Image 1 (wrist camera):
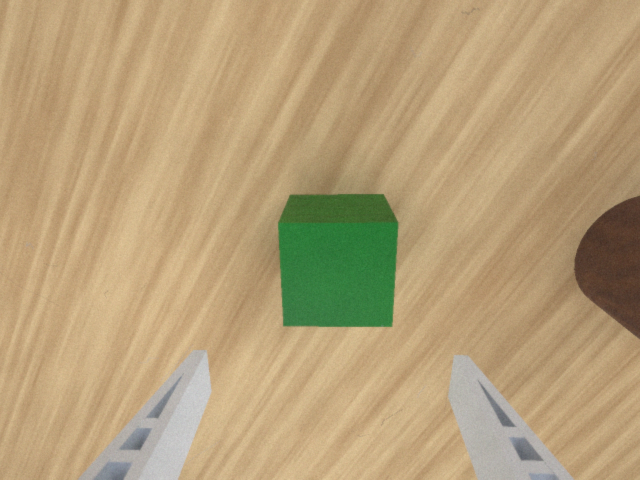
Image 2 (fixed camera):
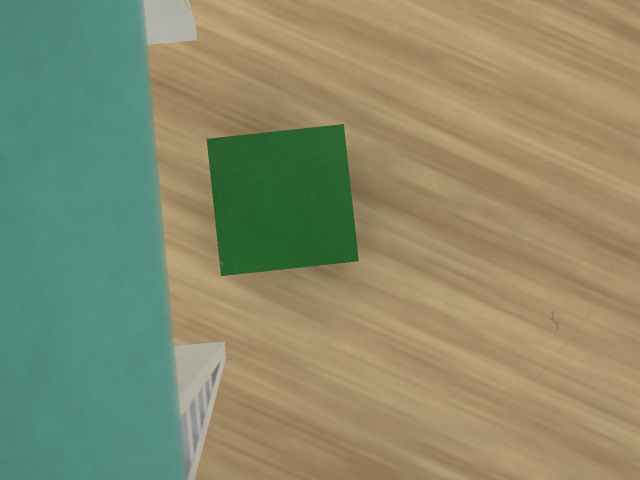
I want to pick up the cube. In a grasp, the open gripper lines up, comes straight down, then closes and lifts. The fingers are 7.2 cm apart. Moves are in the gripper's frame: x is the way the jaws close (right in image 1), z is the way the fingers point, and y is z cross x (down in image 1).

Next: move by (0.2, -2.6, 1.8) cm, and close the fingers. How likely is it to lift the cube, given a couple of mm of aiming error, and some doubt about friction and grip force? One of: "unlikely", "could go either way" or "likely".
could go either way

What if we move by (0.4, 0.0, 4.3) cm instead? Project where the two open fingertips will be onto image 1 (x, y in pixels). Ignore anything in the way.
(250, 301) and (431, 304)
